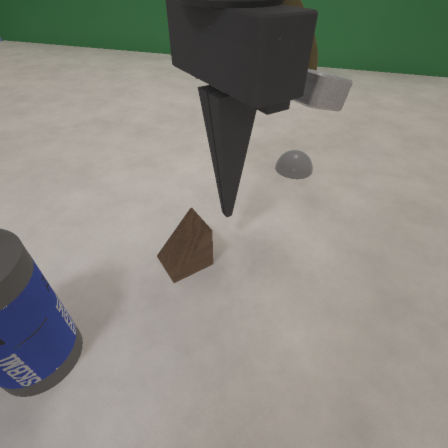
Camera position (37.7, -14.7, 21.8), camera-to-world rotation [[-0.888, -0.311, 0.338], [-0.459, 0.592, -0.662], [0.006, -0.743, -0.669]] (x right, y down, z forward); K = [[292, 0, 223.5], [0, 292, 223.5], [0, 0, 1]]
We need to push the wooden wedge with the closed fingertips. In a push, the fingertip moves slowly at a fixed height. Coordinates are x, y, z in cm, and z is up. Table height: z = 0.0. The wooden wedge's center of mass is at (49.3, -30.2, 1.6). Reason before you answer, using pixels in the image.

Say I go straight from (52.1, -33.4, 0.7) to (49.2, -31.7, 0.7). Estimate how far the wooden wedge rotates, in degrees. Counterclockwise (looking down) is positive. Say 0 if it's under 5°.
Center of mass: (189, 247)
Path: (183, 224) to (198, 243)
Looking along the push, its line passes 1.3 cm left of the center of mass.
Pushing on the left turns it clockwise.
Answer: -21
